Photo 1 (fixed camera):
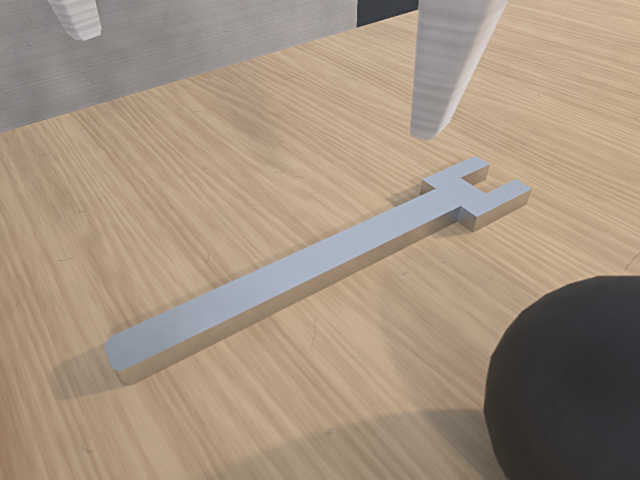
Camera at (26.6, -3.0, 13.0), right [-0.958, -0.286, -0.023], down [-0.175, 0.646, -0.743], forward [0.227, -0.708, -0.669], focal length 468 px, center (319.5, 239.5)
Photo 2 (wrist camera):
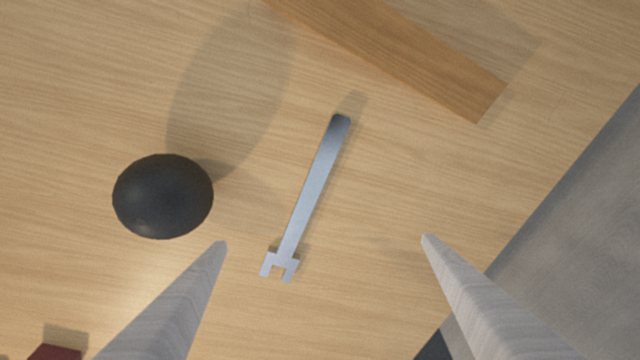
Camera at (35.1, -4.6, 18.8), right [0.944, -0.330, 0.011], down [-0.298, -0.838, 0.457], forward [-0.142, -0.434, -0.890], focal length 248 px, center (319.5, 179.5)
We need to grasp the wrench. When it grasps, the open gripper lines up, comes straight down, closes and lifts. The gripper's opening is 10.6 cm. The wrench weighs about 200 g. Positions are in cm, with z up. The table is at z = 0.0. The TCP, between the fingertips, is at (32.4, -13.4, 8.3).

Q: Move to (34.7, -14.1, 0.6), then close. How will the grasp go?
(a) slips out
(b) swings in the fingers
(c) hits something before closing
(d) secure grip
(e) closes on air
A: a

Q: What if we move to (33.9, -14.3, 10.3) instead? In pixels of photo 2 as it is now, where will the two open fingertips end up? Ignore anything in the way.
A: (251, 279) and (472, 272)

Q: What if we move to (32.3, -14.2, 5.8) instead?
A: (244, 228) and (407, 222)

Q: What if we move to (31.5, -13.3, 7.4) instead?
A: (218, 236) and (401, 230)

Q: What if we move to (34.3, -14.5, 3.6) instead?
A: (280, 204) and (427, 199)
